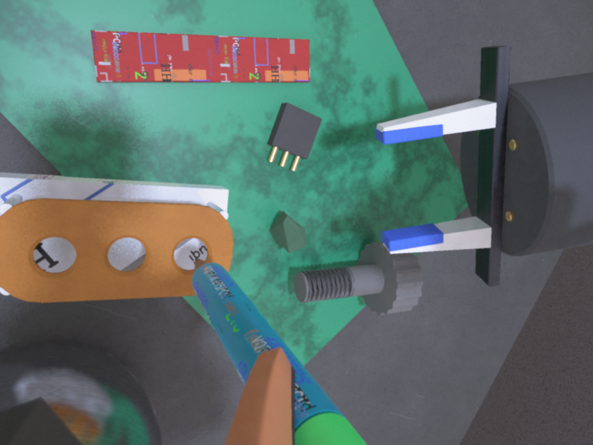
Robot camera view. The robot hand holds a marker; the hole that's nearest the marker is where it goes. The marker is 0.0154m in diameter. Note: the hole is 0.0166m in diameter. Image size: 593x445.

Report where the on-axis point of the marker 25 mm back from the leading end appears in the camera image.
[207, 276]
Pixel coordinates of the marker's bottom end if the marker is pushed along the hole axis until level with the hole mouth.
[193, 256]
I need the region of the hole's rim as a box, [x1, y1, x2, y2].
[174, 239, 208, 271]
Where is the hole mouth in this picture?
[192, 255]
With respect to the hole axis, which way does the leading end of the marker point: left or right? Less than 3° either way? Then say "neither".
neither
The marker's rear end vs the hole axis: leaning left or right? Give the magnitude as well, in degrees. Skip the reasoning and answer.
left, 1°
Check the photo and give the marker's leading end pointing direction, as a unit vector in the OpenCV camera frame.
[-0.39, -0.21, 0.90]
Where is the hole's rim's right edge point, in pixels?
[208, 253]
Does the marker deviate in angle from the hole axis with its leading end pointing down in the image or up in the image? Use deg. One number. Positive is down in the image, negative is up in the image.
0
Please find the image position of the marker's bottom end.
[196, 259]
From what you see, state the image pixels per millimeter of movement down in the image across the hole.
2.0
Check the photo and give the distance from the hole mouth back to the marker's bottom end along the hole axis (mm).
6.0 mm
